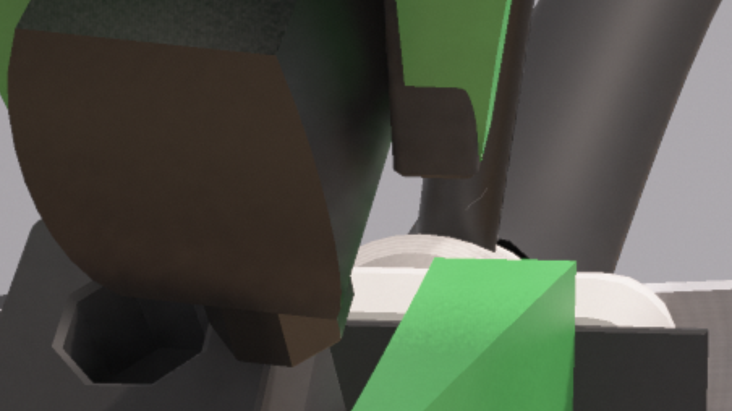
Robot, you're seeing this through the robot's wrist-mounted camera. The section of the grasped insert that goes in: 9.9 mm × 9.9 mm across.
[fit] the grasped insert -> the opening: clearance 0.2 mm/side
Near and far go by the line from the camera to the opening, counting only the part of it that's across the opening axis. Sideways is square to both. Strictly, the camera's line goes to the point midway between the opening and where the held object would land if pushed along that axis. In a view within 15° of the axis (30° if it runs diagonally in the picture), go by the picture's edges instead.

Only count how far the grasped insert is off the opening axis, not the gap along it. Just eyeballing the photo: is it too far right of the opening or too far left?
It's too far right.
